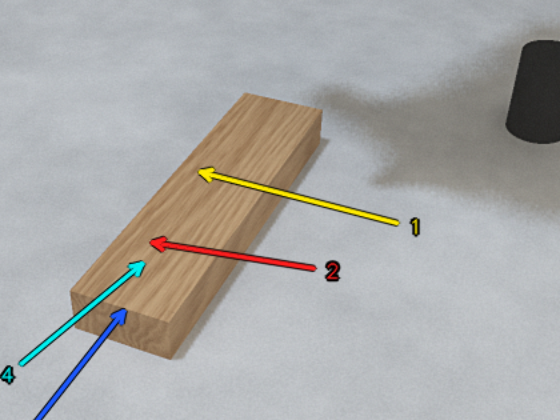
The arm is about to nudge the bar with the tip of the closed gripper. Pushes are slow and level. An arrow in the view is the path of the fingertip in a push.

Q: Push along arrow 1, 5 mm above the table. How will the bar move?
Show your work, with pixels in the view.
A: The push goes from [397, 223] to [200, 172].
In the view, it goes mostly left.
The center of mass is at [213, 206]. Projected to the push's height, it's at [213, 211].
The push's line passes above the center of mass.
Pushing left, above the center of mass, turns it counterclockwise.
Answer: It slides, and turns counterclockwise by about 30° (seen from above).
